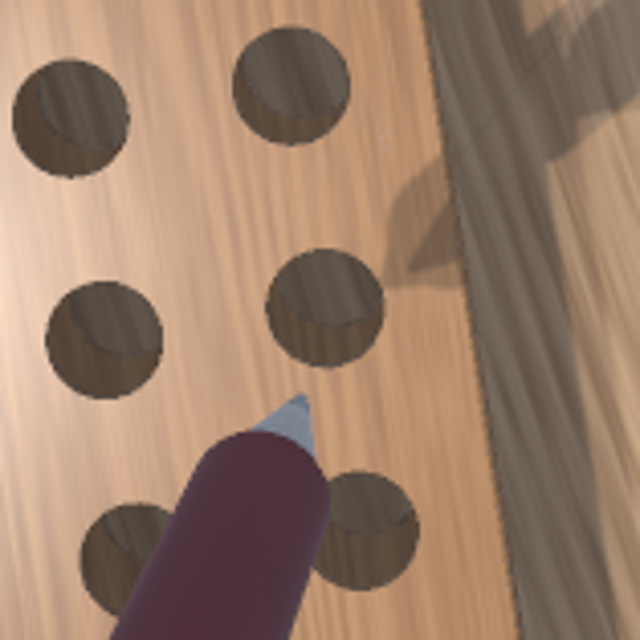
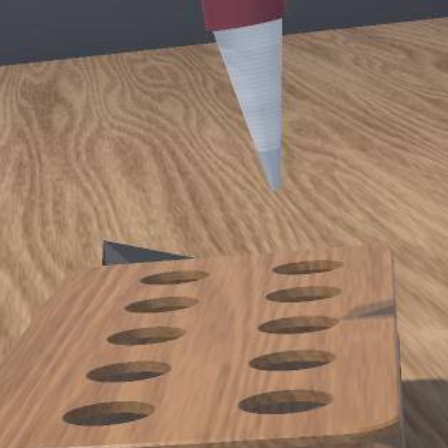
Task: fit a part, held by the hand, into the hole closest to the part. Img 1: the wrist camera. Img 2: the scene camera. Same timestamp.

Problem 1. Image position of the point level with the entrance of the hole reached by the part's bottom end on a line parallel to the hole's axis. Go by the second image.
(287, 329)

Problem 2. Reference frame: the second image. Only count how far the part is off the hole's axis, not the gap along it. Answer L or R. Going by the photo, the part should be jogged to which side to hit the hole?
R

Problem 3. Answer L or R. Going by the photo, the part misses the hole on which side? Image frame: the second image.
L

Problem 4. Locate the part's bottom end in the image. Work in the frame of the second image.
(275, 190)

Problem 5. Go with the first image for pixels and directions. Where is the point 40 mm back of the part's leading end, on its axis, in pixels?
(227, 577)

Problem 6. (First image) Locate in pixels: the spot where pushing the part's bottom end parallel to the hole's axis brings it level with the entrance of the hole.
(314, 336)

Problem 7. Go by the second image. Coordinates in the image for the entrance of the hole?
(298, 324)

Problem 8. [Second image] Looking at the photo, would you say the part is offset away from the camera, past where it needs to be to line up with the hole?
No

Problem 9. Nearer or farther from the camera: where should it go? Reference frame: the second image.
farther

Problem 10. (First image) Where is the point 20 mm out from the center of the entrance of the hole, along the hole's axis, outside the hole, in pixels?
(314, 365)

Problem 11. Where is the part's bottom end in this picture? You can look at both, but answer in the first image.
(301, 399)

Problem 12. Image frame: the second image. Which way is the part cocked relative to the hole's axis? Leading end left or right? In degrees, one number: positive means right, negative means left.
5

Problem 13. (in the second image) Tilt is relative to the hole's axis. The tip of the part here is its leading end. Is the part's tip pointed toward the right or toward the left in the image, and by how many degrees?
Toward the right, 5°

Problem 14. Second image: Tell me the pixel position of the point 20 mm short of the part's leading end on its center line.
(252, 55)

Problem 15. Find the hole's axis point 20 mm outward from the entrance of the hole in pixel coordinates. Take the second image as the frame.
(287, 193)

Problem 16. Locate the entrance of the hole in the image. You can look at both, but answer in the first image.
(325, 308)

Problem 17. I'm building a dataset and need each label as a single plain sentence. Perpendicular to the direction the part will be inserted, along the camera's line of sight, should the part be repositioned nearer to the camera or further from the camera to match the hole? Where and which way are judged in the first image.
It should be repositioned nearer to the camera.

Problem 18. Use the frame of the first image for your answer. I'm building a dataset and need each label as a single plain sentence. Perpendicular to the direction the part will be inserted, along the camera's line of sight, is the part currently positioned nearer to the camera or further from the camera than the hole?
It is positioned further from the camera.

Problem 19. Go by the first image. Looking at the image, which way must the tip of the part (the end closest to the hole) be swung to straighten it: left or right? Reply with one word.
left
